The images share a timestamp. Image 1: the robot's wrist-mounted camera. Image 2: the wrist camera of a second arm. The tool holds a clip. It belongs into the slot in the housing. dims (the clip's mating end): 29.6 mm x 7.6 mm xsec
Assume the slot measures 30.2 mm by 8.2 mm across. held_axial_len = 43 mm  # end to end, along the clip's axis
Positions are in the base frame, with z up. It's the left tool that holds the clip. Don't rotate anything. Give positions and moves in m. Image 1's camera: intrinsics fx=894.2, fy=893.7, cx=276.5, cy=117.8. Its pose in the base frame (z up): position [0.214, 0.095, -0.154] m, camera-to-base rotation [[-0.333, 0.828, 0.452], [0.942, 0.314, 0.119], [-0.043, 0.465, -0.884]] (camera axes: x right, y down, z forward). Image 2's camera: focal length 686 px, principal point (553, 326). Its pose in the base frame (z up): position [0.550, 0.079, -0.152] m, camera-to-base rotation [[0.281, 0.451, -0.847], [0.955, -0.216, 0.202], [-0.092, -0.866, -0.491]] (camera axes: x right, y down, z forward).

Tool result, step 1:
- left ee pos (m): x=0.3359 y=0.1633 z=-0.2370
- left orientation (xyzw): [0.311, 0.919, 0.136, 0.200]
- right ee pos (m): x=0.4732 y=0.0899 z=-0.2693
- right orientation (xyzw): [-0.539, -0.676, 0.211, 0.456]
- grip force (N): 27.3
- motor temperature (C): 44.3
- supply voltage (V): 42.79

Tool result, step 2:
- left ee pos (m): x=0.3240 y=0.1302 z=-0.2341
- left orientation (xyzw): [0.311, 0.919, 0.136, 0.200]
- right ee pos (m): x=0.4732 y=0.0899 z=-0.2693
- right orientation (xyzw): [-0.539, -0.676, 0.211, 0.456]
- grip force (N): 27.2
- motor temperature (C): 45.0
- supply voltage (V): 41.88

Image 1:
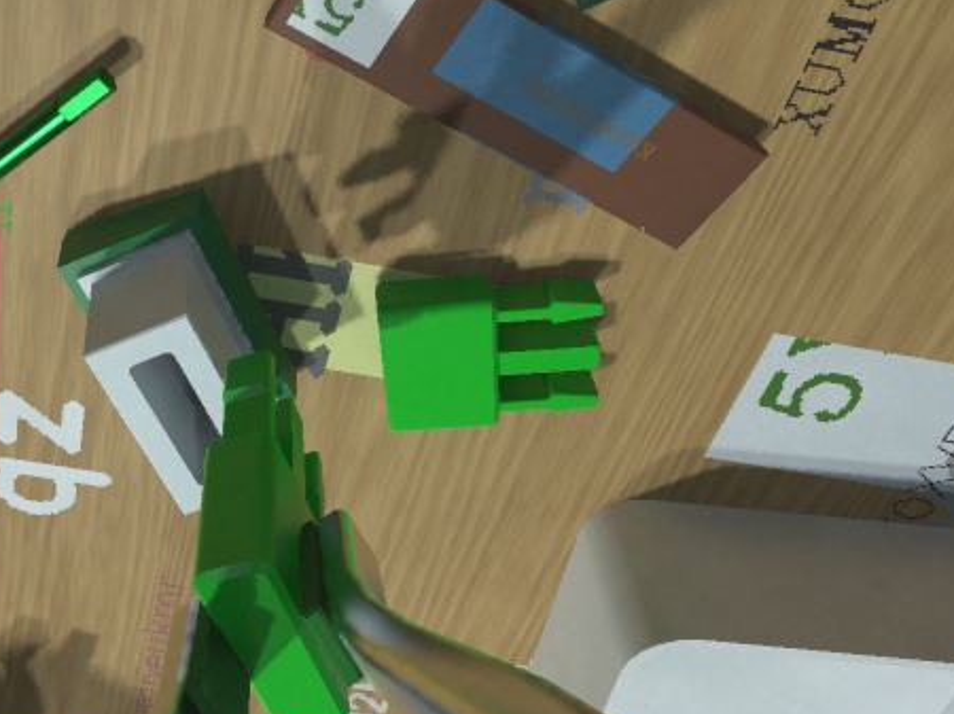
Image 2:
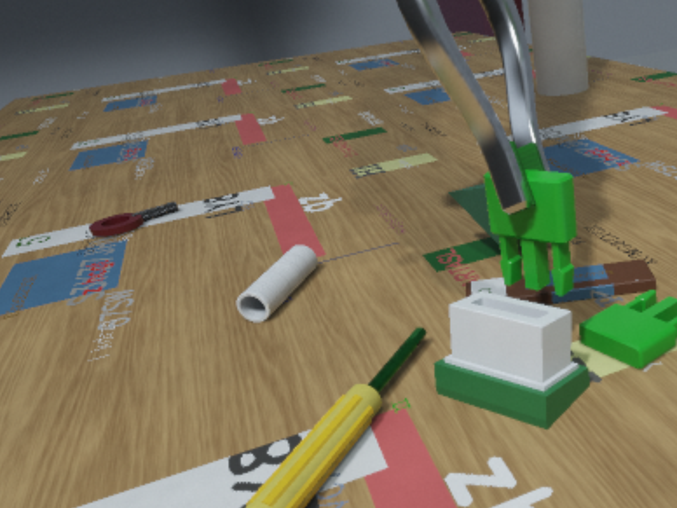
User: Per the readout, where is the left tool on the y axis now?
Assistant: 0.1302 m
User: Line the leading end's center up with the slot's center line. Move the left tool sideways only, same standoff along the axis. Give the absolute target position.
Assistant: x=0.3326 y=0.1173 z=-0.2314
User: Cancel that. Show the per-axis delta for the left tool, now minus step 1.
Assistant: x=-0.0119 y=-0.0331 z=0.0029
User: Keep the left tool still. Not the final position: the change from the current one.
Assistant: x=0.0000 y=0.0000 z=0.0000
